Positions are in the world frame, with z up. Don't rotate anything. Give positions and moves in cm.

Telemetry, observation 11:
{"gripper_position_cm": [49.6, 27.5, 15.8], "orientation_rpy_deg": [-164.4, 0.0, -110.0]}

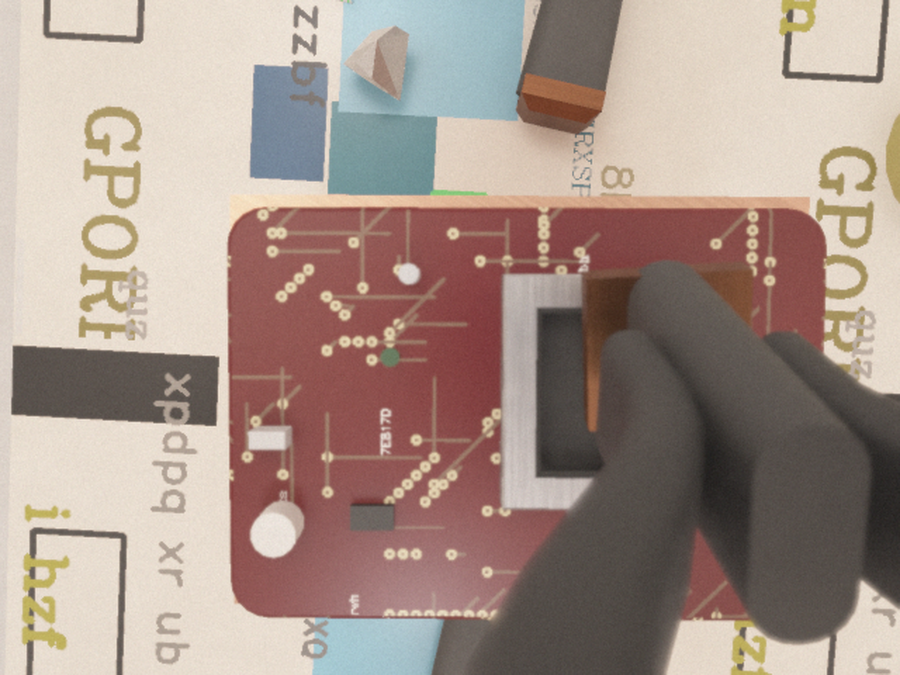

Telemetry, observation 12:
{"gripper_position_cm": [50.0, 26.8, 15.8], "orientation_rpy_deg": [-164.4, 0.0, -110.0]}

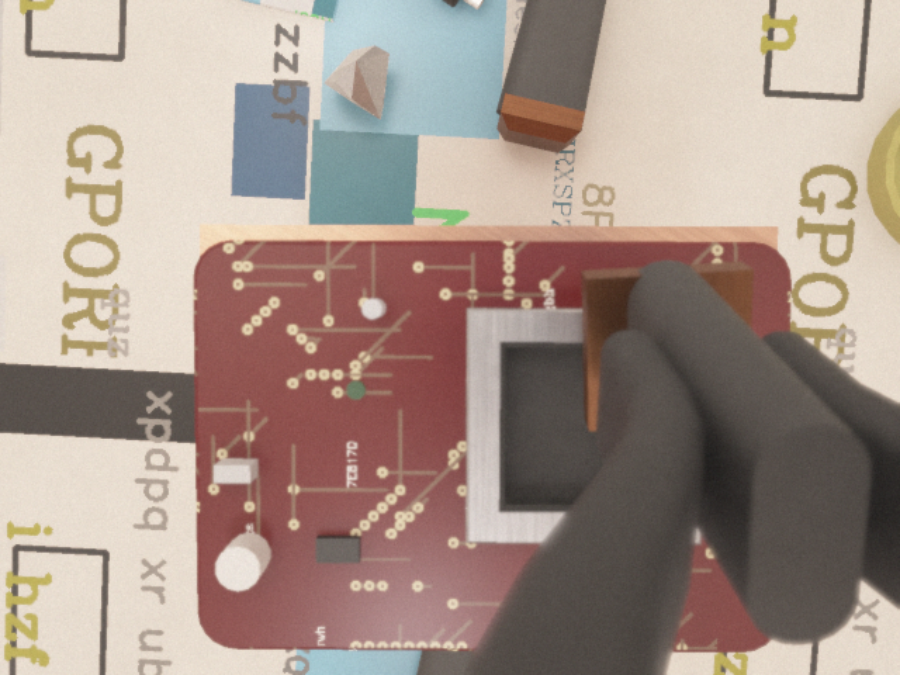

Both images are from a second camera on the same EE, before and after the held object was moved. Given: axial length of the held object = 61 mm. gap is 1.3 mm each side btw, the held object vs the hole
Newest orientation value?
[-164.4, 0.0, -110.0]
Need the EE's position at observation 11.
[49.6, 27.5, 15.8]
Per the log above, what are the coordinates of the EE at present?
[50.0, 26.8, 15.8]
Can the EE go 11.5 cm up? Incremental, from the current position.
[0.0, 0.0, 11.5]
